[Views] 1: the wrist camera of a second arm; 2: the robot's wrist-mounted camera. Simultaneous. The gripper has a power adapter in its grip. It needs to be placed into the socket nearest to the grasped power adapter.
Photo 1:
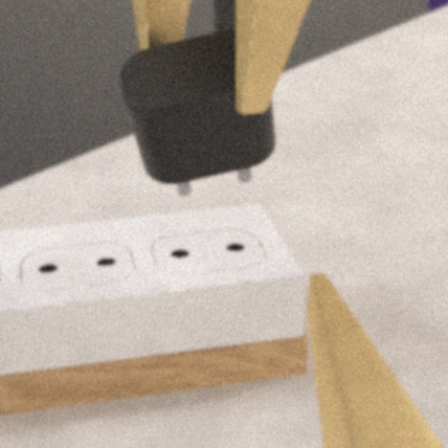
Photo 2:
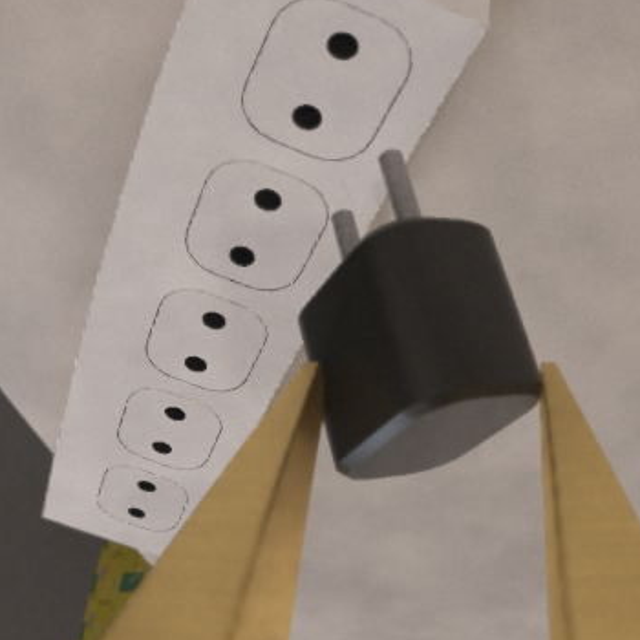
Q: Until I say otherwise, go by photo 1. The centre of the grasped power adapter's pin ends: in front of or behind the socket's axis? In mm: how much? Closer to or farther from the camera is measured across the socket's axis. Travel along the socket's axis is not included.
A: 12.1 mm in front

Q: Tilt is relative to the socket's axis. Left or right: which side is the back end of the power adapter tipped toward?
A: Left

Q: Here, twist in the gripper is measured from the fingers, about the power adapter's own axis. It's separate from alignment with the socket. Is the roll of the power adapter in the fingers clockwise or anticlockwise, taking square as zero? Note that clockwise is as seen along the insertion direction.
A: Clockwise

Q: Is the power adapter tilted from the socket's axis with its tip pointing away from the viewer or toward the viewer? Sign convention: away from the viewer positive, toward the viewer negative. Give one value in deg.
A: +28.7

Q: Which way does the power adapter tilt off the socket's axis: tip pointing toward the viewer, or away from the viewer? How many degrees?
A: 28.7° away
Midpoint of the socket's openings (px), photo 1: x=207, y=250
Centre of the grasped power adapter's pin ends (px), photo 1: x=215, y=185
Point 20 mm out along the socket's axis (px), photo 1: x=206, y=195
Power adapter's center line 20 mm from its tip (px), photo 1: x=207, y=142
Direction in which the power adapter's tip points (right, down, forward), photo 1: [0.13, 0.55, 0.83]
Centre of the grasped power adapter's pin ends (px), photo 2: x=364, y=185
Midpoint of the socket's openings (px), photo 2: x=324, y=82
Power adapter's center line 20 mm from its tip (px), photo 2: x=391, y=280
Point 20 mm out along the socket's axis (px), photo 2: x=308, y=135
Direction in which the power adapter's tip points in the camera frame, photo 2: [-0.30, -0.90, 0.33]
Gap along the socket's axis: 28.8 mm
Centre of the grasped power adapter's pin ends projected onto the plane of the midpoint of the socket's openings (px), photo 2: x=380, y=104
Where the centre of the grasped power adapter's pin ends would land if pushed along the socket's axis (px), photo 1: x=216, y=267

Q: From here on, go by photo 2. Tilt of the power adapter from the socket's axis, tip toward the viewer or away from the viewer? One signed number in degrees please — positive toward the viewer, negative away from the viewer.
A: +17.8

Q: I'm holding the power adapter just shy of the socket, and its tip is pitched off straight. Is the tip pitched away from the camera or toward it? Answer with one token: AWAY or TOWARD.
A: TOWARD
